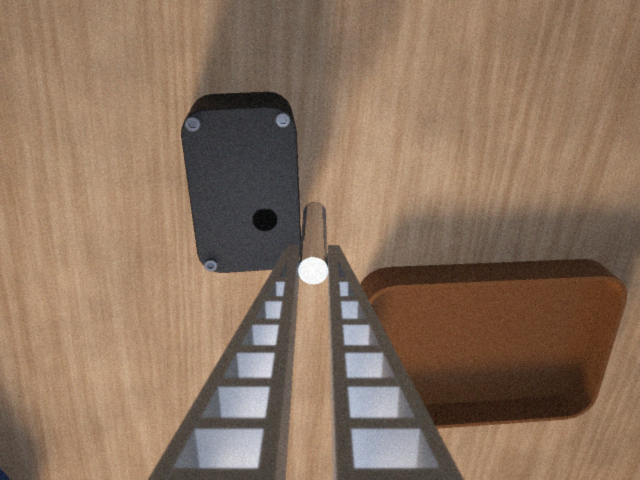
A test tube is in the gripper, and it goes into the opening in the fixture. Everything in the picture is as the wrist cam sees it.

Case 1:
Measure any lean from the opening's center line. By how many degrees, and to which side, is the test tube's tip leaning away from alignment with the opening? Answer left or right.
5.6 degrees, right

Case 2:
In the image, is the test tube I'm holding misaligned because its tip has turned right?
Yes

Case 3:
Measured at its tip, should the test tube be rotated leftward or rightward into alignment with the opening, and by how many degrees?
Leftward, 5.6°

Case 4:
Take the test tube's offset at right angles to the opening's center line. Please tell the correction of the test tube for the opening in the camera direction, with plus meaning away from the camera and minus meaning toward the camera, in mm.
+1.5 mm

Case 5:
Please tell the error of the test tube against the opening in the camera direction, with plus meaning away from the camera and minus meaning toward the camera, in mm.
-1.5 mm

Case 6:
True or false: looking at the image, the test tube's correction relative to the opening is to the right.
False

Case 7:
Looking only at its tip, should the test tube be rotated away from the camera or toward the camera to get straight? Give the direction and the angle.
Toward the camera, 2.7°

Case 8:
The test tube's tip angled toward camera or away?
away
